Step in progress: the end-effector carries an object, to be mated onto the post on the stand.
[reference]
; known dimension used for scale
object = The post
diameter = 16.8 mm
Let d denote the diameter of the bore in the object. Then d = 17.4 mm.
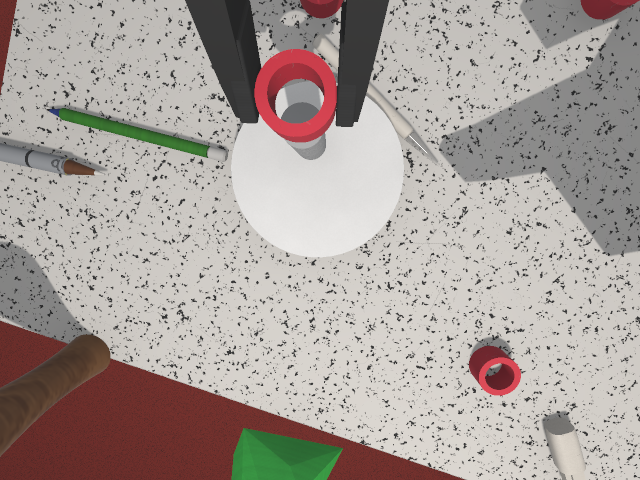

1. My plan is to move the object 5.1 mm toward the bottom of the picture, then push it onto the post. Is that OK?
Yes. It's already straight, so go ahead.
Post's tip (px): (301, 125)
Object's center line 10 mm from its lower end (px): (297, 98)
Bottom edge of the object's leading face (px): (300, 142)
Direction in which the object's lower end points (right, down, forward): [0.03, -0.17, 0.99]
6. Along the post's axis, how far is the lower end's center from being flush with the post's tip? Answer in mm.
Can't tell exactly when looking along the axis: probably 6 to 21 mm. A look from the side would settle it.
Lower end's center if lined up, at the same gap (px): (299, 120)
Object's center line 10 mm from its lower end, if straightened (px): (297, 98)
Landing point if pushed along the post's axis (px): (302, 111)
